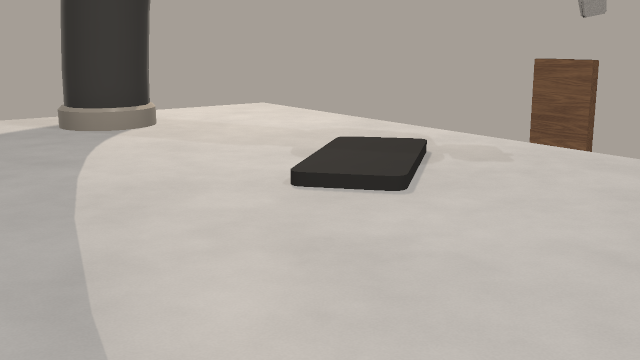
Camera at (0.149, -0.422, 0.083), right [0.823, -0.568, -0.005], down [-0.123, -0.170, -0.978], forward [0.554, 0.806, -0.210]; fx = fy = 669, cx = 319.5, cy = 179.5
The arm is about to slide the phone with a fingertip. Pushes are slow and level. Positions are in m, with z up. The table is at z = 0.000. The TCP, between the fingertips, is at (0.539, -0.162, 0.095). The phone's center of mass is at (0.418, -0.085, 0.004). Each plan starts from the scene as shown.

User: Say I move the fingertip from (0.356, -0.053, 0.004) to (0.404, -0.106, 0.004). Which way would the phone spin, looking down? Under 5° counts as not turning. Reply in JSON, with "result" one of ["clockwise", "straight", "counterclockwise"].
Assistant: {"result": "counterclockwise"}

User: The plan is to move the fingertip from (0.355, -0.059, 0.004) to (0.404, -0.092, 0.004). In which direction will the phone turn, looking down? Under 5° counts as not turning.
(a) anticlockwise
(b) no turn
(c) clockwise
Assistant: a
